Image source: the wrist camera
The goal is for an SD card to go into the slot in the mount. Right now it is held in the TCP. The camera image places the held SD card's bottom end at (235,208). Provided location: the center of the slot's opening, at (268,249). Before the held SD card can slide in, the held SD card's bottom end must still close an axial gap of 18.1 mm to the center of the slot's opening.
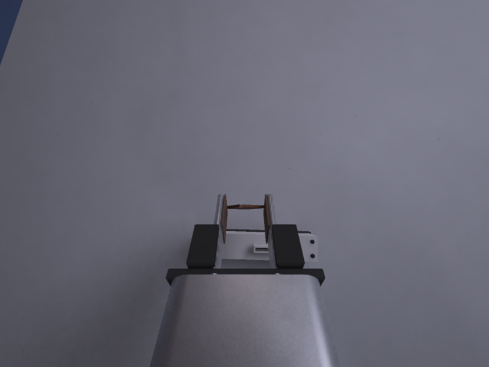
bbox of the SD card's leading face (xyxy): [222, 206, 246, 209]
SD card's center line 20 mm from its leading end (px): (245,207)
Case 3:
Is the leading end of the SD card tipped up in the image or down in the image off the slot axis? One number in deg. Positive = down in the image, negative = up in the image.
2
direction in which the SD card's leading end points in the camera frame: [-0.48, 0.15, 0.87]
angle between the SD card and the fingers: 57°
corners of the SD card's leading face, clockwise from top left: (222,206), (246,207), (246,209), (222,208)
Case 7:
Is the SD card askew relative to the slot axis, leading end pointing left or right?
left
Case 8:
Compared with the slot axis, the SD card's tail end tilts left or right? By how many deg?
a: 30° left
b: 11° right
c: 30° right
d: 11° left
c
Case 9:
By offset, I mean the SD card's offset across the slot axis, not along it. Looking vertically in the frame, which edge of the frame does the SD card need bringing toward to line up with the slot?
The bottom edge
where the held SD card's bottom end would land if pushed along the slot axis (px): (236,208)
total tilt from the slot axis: 30°
